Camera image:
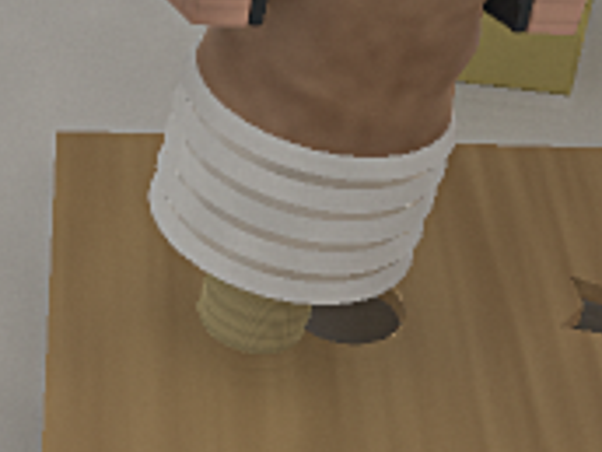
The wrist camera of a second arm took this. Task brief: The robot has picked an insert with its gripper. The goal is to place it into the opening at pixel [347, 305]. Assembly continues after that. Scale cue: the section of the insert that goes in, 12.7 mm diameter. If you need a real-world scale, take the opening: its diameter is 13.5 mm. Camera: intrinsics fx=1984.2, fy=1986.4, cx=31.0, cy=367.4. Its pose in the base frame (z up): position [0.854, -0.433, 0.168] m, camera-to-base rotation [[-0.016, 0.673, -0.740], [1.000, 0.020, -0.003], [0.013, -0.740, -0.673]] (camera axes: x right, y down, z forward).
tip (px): (249, 320)
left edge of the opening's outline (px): (290, 298)
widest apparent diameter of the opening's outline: 115 px
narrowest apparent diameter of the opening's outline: 72 px
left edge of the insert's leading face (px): (199, 308)
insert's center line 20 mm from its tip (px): (293, 181)
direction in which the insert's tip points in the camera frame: [-0.17, 0.75, 0.64]
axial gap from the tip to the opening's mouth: 1.1 mm
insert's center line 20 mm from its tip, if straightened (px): (265, 183)
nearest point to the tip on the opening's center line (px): (348, 298)
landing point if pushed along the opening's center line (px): (248, 328)
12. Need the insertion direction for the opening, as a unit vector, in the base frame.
[0.00, 0.00, -1.00]
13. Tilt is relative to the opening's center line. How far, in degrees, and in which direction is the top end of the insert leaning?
8° to the right
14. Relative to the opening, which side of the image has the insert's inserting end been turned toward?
Left
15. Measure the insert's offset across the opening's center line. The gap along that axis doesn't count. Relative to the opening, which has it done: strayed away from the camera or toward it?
toward
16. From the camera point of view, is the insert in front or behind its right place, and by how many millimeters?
In front, 6.4 mm
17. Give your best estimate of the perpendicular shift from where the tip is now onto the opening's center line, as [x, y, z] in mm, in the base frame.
[-4.5, 12.0, 0.0]
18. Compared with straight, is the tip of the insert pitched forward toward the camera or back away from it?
The tip is pitched forward toward the camera.
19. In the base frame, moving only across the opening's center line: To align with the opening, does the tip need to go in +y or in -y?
+y
